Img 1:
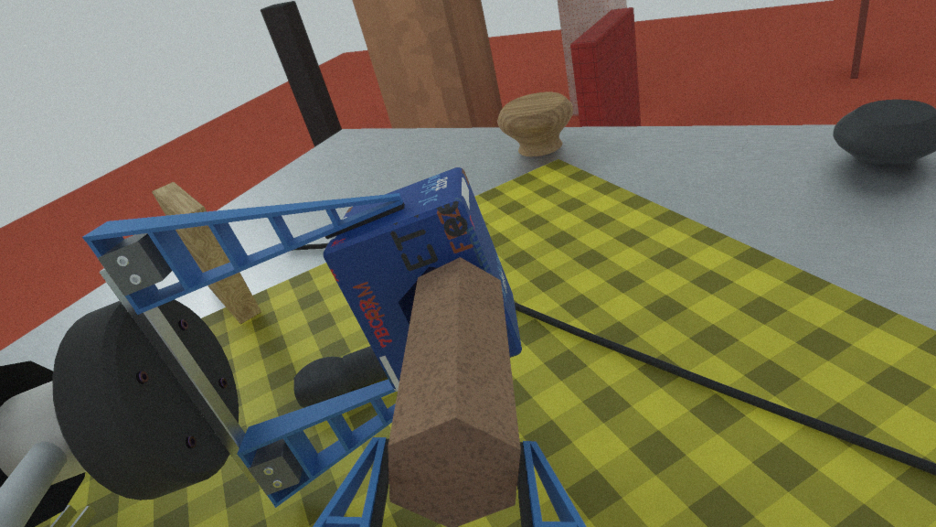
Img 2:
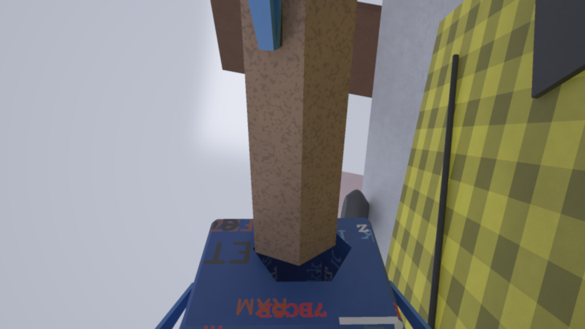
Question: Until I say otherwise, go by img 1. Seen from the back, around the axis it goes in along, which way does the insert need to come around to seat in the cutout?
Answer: Counterclockwise
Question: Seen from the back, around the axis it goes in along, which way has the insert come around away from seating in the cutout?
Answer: Clockwise
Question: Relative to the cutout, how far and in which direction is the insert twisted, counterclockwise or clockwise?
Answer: It's twisted 23° clockwise.
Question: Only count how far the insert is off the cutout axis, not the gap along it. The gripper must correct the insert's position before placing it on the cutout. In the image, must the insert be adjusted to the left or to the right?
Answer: To the left
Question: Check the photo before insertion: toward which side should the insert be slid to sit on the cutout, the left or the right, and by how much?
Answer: The left, 3.8 mm
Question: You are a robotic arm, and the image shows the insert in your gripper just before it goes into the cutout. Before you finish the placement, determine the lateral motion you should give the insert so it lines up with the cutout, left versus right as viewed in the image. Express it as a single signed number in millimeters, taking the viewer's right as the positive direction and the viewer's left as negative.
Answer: -3.8 mm
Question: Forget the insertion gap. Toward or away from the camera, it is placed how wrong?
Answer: Too much toward the camera
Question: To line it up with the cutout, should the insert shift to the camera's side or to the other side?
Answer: the other side
